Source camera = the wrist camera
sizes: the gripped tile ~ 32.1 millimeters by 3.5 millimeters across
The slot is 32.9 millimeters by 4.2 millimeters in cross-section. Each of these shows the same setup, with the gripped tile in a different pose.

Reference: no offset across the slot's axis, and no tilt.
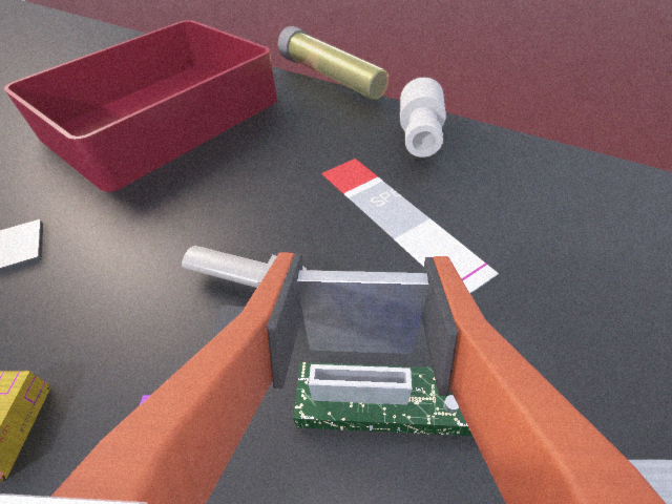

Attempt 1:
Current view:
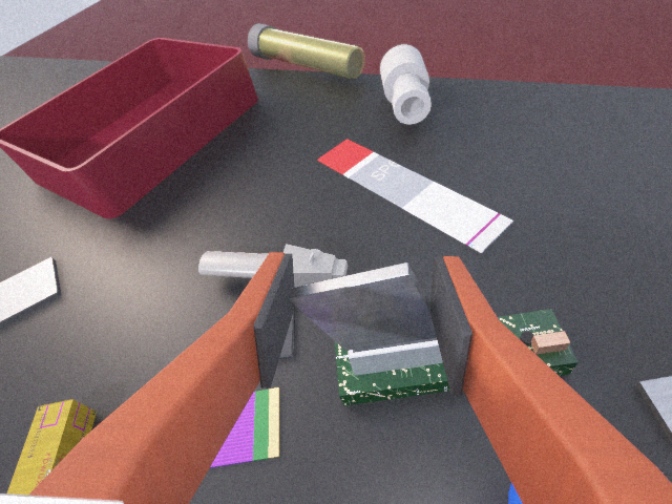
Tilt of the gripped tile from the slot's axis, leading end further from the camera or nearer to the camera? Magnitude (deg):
further, 2.2°

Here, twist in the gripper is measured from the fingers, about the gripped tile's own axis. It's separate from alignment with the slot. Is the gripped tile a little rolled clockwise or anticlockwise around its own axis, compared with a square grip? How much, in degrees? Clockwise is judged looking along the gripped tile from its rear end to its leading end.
anticlockwise, 1.0°

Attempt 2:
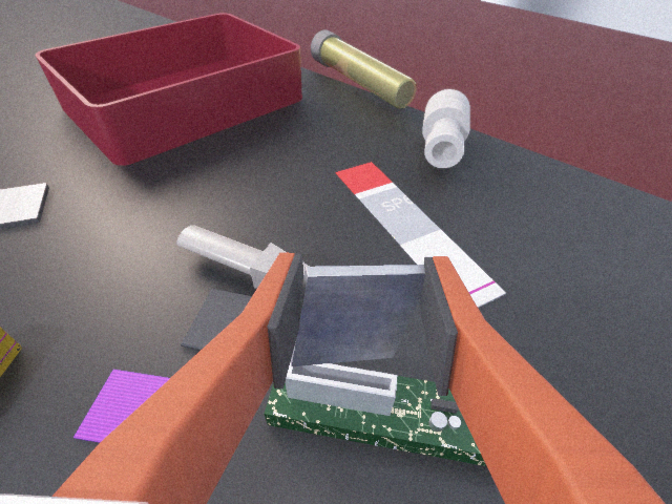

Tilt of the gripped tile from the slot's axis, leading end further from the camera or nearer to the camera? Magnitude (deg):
nearer, 7.7°

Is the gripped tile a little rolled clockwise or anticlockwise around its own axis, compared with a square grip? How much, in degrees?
anticlockwise, 16.9°
